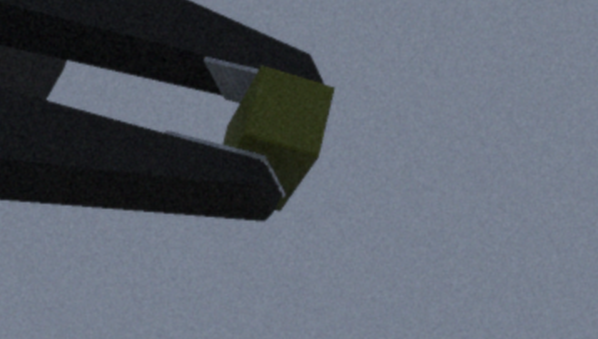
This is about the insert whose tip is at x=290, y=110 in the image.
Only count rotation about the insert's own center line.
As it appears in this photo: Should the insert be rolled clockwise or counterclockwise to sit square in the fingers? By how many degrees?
Clockwise, 12°
